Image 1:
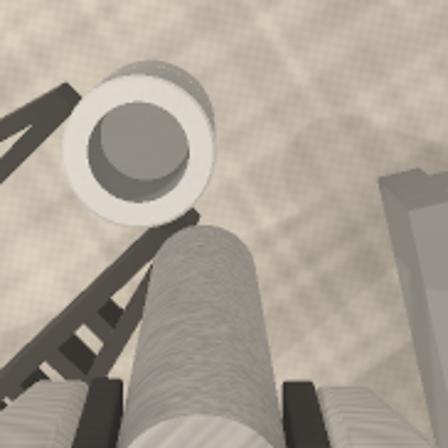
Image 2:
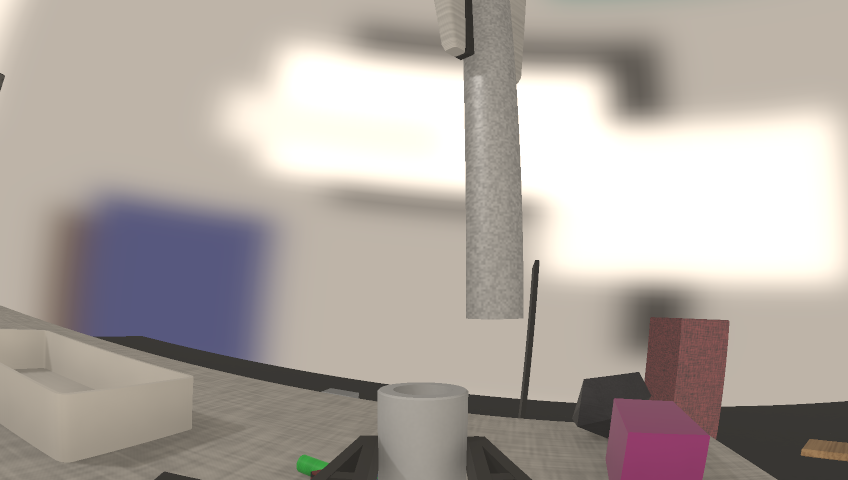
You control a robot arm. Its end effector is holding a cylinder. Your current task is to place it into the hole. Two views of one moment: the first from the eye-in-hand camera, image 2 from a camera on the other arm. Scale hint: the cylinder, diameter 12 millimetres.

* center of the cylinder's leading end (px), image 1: [203, 276]
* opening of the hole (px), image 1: [138, 152]
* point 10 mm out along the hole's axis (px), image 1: [134, 161]
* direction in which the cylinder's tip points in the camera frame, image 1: [0.02, -0.11, 0.99]
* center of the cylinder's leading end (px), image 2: [494, 318]
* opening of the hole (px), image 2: [422, 389]
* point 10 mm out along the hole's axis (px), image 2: [423, 343]
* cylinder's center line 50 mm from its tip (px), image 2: [490, 91]
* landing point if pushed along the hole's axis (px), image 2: [493, 391]
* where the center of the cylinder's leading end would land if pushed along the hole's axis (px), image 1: [204, 252]
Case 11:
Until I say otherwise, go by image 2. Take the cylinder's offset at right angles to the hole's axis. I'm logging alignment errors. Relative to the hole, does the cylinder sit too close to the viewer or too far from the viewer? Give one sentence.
It sits too close to the viewer.
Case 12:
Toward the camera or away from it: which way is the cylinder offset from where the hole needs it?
Toward
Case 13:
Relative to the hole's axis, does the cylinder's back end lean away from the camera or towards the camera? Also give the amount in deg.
0°
